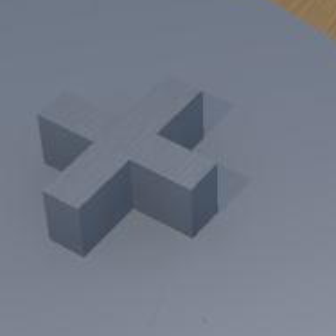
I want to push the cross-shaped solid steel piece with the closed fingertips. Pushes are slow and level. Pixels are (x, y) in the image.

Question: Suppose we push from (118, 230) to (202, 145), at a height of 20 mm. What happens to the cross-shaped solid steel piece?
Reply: It slides, and turns counterclockwise by about 45° (seen from above).
